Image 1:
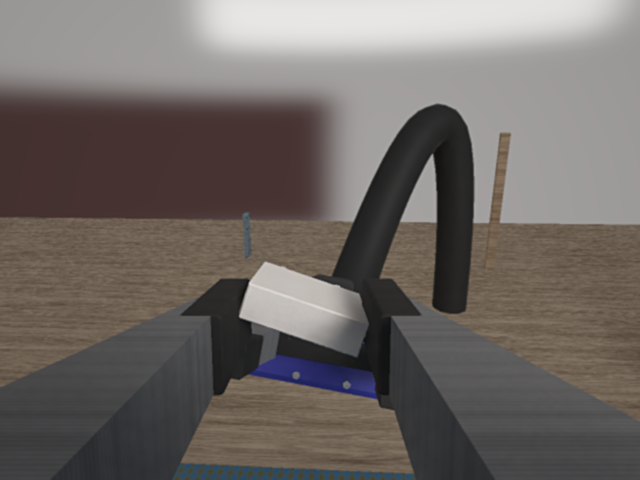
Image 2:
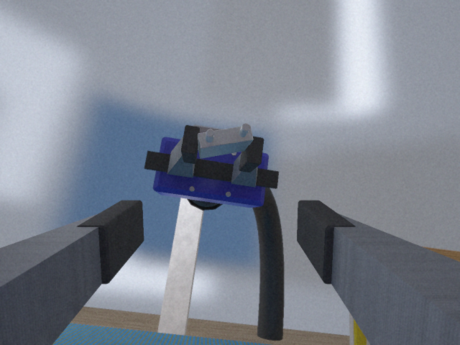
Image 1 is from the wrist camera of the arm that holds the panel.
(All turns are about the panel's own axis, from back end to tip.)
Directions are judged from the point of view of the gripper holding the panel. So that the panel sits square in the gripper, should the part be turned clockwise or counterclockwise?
counterclockwise
